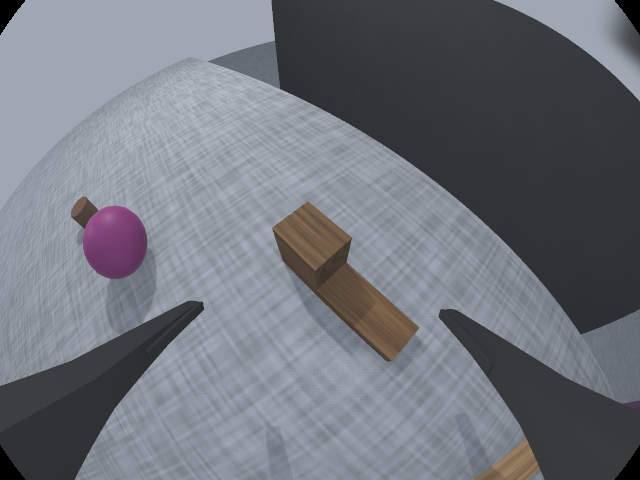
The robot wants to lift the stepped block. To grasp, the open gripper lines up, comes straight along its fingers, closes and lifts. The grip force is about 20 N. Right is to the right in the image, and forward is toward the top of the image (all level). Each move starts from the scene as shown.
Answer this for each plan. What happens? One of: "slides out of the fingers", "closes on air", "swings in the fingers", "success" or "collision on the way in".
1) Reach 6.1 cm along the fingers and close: slides out of the fingers
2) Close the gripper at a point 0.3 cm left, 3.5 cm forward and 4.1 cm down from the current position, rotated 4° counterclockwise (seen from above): slides out of the fingers
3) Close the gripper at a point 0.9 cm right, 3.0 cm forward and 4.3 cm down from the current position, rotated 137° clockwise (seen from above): success
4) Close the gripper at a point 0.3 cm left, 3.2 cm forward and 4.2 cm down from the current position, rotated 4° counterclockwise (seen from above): slides out of the fingers
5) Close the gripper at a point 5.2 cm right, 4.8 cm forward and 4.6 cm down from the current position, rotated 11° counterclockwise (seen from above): collision on the way in
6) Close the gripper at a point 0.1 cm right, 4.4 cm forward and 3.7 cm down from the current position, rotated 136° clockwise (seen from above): success
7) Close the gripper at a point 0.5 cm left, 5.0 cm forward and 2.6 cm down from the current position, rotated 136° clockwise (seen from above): success
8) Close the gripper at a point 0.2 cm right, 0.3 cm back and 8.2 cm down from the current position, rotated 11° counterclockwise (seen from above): collision on the way in
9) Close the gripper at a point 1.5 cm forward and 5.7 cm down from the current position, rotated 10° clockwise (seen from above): collision on the way in
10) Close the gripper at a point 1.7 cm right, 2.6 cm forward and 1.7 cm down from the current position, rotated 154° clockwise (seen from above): closes on air
